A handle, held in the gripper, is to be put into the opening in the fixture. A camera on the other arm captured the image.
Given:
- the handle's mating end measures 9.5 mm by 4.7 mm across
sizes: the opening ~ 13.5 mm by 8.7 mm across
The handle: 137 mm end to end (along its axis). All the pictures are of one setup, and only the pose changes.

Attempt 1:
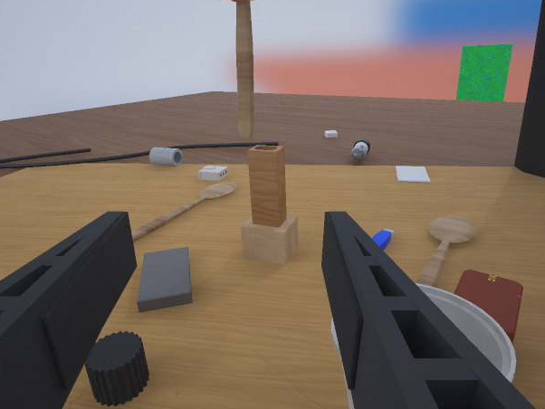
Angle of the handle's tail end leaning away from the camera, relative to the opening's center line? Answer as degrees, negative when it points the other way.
-1

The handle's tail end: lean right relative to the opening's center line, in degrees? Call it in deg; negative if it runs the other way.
2

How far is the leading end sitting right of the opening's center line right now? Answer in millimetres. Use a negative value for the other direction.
-10.4
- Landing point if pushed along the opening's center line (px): (247, 147)
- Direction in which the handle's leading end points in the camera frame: [0.00, 0.93, 0.37]

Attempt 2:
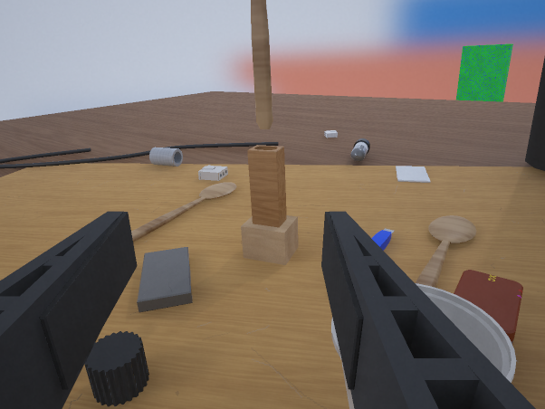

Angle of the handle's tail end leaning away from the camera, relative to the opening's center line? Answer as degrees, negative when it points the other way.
0

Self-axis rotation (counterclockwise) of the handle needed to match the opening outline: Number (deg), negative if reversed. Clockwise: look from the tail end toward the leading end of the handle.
0

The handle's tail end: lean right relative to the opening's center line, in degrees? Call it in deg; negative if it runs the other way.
0

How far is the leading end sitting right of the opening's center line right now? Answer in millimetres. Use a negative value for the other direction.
0.0
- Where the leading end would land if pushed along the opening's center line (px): (265, 148)
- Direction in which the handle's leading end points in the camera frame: [0.05, 0.93, 0.35]

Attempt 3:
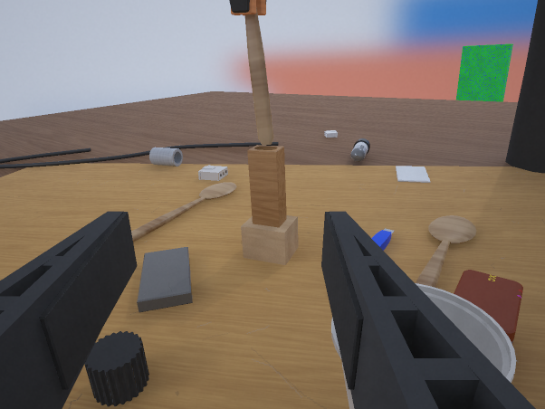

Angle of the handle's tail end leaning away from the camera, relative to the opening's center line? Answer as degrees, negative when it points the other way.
9

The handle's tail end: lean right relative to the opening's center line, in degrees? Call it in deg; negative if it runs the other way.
-4

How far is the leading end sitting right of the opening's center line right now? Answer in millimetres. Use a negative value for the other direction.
0.6
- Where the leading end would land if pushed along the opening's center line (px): (266, 146)
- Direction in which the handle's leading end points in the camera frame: [0.12, 0.97, 0.20]

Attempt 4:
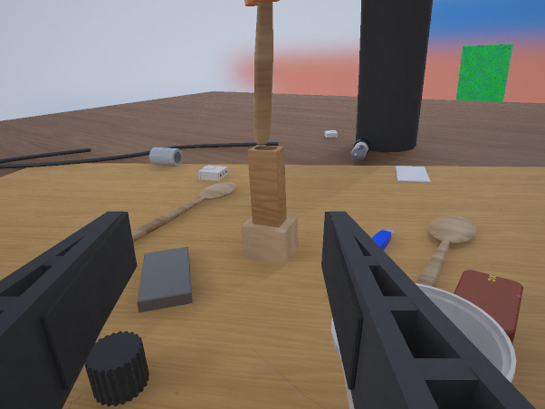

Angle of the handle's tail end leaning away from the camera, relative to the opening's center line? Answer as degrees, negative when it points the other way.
-11

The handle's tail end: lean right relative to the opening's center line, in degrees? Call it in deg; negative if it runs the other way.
4

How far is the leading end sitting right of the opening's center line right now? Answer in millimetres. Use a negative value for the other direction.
-2.1
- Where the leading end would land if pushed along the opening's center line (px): (262, 147)
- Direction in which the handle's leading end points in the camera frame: [-0.03, 0.85, 0.53]
